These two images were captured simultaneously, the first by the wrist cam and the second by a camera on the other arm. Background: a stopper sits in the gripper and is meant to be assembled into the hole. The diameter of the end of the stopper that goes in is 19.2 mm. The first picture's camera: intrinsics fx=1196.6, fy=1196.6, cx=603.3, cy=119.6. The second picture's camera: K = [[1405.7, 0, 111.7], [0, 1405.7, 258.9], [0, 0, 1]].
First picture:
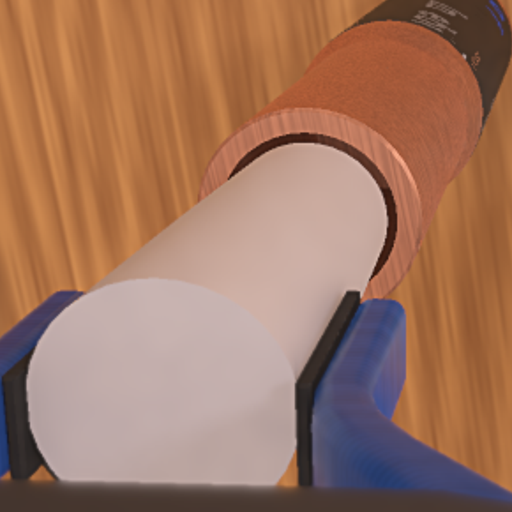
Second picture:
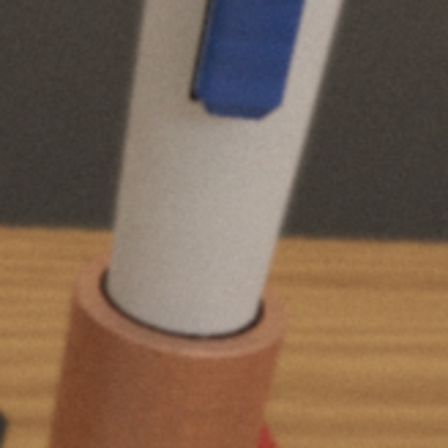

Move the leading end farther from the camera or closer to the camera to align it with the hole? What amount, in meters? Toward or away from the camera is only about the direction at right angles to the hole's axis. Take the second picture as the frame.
0.0000 m
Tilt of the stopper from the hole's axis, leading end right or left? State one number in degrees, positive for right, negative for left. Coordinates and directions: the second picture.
0
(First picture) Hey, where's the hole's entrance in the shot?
[309, 218]
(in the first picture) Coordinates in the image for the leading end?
[308, 218]
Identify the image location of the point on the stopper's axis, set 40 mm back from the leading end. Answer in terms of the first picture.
[189, 373]
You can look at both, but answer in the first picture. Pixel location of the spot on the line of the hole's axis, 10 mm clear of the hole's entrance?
[286, 247]
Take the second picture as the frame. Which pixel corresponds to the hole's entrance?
[181, 295]
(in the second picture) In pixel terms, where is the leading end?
[182, 293]
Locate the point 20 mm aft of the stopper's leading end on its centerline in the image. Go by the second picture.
[214, 137]
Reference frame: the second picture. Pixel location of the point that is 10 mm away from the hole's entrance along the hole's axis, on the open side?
[197, 219]
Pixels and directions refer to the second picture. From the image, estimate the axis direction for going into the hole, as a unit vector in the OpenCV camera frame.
[-0.15, 0.87, 0.46]
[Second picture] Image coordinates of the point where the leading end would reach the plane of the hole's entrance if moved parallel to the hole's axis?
[181, 295]
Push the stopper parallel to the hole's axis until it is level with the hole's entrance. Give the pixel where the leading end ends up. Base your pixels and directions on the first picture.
[309, 218]
